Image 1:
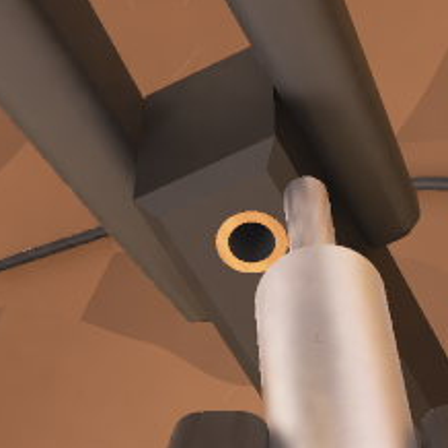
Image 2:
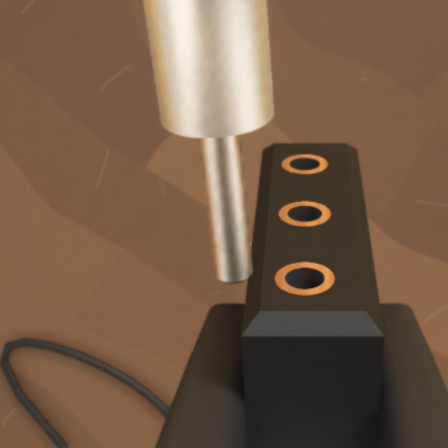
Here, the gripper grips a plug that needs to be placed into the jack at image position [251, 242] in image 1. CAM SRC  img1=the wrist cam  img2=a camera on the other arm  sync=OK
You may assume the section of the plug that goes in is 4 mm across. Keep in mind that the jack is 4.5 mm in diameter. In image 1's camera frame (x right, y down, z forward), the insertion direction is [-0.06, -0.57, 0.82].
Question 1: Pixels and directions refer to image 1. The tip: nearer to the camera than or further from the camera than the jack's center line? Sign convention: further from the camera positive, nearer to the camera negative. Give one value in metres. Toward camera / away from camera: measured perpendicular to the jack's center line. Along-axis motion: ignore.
-0.007
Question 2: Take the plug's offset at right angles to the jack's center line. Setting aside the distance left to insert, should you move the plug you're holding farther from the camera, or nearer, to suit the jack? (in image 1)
Farther
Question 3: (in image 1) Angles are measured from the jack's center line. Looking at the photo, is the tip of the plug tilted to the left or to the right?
To the left.
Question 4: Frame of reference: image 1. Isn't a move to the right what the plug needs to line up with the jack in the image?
No
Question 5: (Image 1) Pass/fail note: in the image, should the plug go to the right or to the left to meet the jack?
To the left
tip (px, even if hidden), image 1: (305, 193)
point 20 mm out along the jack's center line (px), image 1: (252, 367)
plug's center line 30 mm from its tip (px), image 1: (332, 388)
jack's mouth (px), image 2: (304, 278)
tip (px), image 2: (234, 276)
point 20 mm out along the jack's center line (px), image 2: (304, 109)
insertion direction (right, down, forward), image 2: [0.00, 0.85, 0.53]
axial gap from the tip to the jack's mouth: 0.003 m
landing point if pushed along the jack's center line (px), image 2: (235, 298)
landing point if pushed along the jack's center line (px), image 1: (304, 178)
